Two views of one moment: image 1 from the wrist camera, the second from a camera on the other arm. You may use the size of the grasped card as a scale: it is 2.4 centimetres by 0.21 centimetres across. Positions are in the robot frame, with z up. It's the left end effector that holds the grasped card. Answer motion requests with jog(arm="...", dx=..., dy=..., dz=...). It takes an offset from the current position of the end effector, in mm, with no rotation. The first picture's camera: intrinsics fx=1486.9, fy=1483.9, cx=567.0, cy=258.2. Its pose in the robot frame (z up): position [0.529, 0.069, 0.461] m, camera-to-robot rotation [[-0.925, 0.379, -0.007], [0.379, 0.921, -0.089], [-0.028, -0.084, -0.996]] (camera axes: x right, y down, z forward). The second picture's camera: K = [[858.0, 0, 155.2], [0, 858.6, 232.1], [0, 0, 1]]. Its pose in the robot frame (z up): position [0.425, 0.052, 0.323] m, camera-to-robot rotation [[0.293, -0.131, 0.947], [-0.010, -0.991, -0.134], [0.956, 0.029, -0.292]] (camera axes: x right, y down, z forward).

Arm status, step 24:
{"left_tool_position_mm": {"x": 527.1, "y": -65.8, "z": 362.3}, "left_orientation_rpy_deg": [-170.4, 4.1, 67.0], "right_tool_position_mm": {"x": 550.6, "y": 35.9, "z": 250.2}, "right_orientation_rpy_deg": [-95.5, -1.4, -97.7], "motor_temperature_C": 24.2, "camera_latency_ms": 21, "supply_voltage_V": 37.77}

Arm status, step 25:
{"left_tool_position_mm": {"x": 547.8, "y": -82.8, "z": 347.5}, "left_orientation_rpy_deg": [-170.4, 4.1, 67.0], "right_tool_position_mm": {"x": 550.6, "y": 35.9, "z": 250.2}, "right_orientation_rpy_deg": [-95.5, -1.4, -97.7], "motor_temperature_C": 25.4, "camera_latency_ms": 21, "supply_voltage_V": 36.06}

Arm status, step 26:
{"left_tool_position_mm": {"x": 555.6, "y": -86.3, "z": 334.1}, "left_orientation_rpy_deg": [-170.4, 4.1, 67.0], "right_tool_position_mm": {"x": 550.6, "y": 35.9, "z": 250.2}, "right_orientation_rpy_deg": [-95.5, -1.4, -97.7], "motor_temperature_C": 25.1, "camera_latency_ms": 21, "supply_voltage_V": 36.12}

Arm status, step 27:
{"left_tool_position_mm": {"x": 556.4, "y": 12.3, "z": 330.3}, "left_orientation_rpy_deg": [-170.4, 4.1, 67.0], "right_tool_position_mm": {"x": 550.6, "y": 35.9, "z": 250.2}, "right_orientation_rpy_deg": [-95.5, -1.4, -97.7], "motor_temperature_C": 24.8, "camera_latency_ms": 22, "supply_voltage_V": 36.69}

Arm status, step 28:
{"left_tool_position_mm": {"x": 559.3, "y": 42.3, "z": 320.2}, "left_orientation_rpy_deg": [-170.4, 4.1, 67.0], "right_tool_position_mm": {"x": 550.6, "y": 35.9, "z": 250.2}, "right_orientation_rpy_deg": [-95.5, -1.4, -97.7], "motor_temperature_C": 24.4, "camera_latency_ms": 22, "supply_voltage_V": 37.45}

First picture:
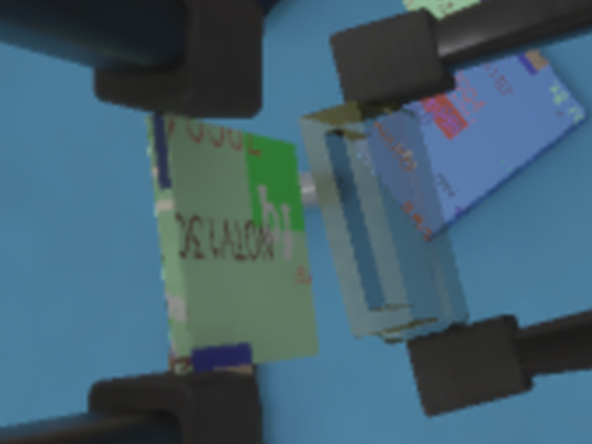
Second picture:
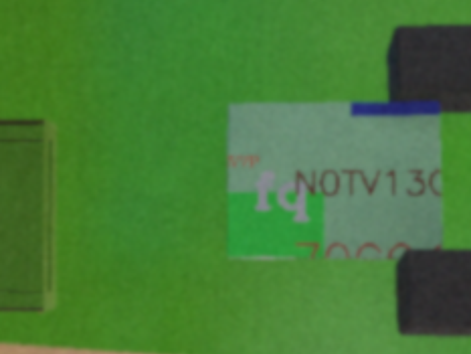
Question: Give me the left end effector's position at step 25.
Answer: {"x": 547.8, "y": -82.8, "z": 347.5}
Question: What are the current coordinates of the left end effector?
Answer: {"x": 559.3, "y": 42.3, "z": 320.2}
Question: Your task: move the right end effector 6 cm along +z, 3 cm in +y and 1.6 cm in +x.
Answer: jog(arm="right", dx=16.0, dy=30.0, dz=60.0)
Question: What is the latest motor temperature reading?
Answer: 24.4 C
